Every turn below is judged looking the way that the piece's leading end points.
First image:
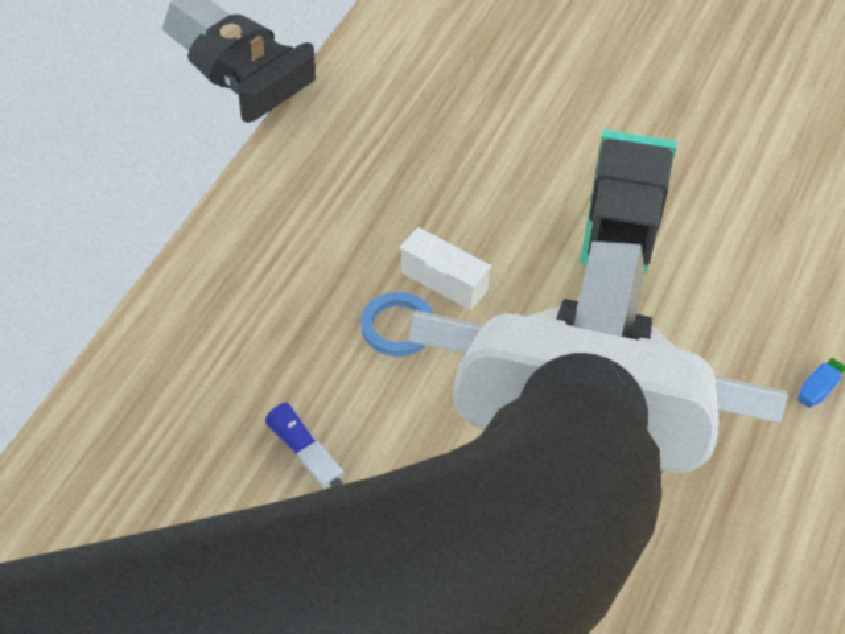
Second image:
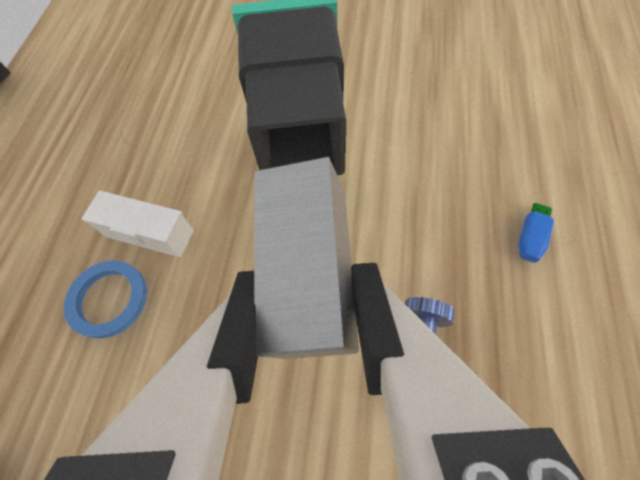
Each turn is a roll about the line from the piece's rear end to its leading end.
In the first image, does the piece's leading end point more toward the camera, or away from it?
Away

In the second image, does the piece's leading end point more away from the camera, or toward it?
Away

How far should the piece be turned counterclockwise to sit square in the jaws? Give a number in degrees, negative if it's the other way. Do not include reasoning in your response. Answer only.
-13.0
